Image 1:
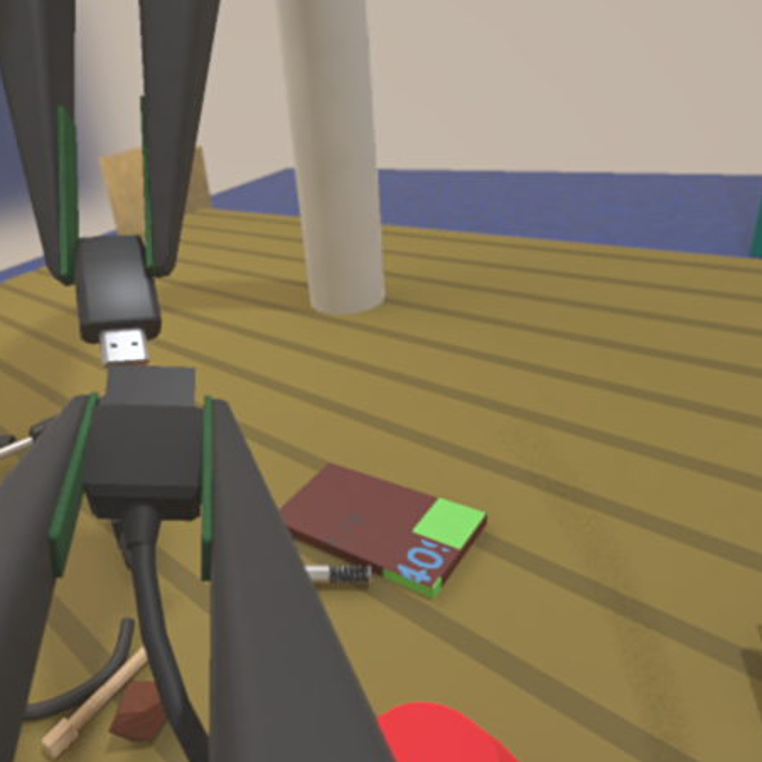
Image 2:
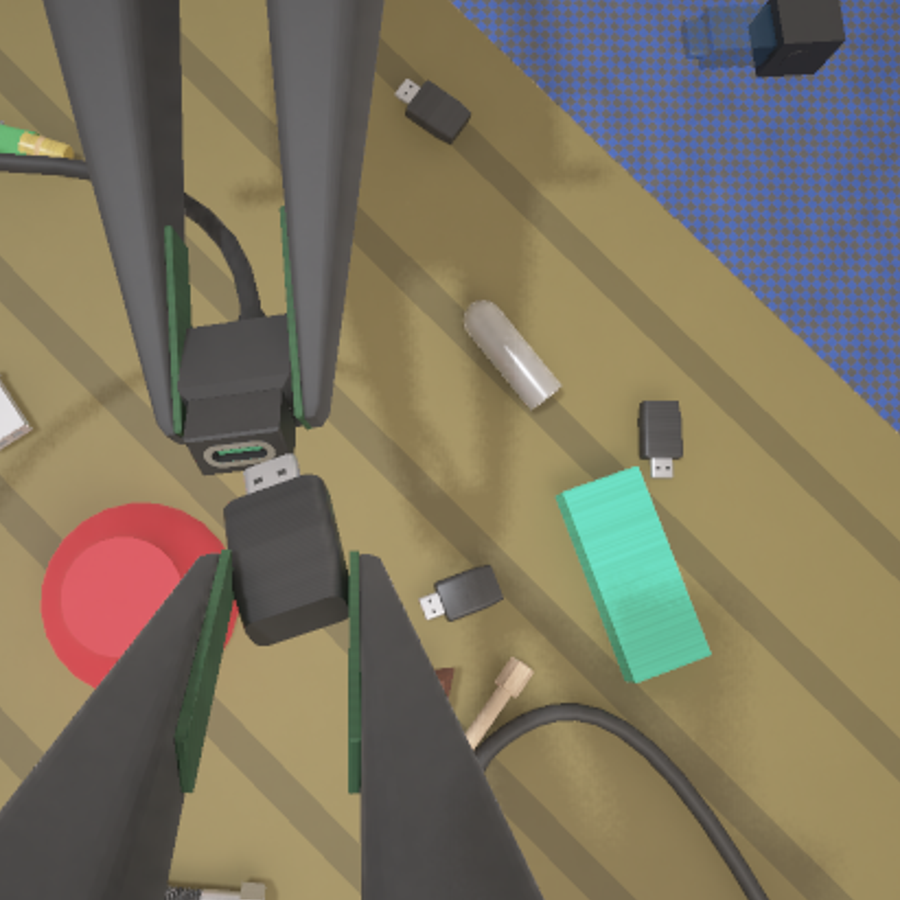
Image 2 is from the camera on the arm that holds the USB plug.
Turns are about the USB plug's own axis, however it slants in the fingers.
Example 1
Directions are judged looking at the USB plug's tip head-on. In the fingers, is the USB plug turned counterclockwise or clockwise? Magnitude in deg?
Clockwise, 17 degrees
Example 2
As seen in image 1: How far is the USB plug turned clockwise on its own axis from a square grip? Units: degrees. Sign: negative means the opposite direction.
17
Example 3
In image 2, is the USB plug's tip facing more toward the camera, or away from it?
Away
